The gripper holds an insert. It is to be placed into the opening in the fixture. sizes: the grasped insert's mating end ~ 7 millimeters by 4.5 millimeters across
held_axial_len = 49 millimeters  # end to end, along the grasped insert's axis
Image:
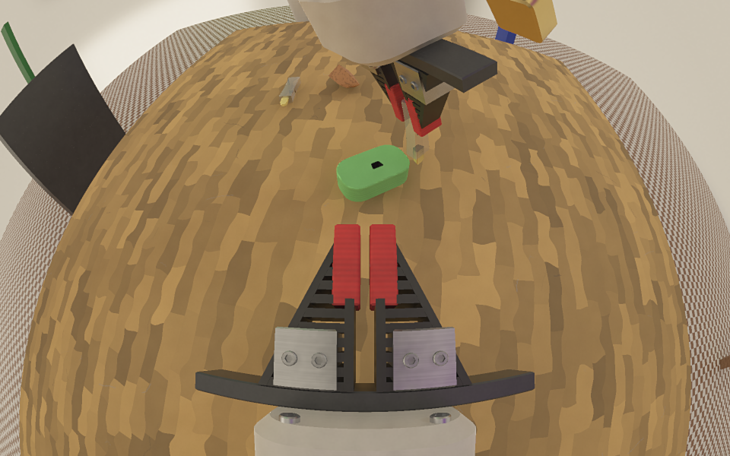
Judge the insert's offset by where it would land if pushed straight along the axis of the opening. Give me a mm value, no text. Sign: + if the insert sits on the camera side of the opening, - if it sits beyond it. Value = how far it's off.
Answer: -5
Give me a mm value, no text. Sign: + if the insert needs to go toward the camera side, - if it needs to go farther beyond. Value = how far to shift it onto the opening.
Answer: 5
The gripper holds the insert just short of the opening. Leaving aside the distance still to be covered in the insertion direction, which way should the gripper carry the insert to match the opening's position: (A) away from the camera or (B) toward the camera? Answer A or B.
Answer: B
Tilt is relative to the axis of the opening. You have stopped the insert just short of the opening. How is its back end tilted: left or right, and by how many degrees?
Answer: Left, 10°
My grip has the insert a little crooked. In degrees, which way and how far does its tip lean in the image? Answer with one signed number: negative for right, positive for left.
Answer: -10°
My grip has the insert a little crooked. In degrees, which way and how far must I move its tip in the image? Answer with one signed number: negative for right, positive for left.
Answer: 10°
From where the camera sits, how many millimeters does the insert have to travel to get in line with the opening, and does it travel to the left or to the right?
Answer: 27 mm, to the left
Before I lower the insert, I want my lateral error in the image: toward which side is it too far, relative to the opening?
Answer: The right.
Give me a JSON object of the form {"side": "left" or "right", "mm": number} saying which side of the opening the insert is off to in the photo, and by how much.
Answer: {"side": "right", "mm": 27}
